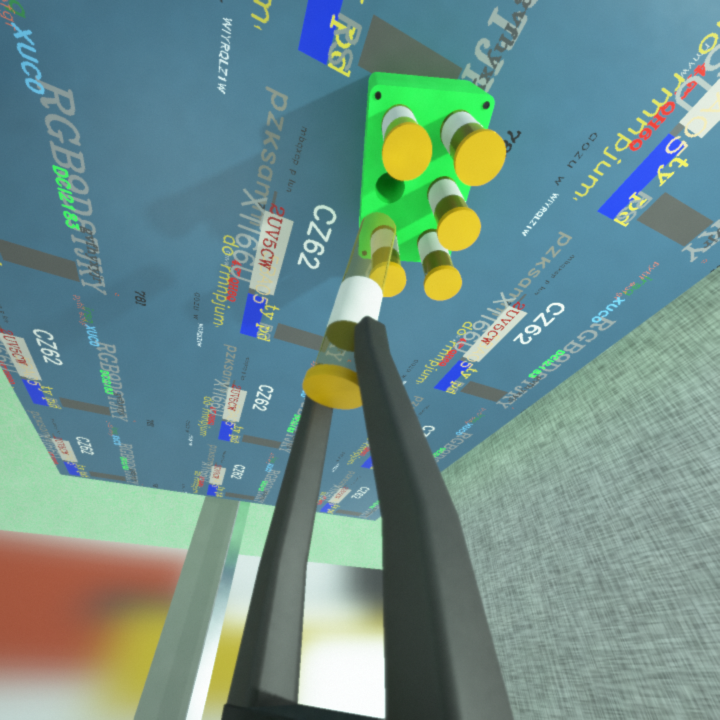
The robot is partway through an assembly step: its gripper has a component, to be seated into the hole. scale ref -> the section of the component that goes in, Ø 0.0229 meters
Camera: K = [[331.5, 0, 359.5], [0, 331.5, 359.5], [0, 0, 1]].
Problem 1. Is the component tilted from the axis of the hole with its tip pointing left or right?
right
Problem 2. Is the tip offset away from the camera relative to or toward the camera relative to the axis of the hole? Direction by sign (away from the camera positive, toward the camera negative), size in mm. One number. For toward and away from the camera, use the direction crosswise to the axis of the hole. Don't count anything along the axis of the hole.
-3
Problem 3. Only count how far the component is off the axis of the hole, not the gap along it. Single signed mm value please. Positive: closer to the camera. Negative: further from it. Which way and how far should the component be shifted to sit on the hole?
-3
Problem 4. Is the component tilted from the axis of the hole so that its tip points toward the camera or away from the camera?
toward
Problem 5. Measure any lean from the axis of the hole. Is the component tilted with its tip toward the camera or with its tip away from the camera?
It's tilted 5.5° with its tip toward the camera.
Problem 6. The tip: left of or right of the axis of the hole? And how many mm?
left, 11 mm
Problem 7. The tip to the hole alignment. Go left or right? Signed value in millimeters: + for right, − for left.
11
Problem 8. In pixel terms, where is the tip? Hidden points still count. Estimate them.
(378, 228)
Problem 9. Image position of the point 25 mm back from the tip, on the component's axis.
(371, 252)
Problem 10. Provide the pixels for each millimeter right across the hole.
1.3
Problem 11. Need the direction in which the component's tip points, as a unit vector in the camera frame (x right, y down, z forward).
[0.18, -0.79, 0.58]
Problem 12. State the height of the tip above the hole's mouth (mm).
72 mm
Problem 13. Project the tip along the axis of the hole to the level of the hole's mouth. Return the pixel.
(375, 186)
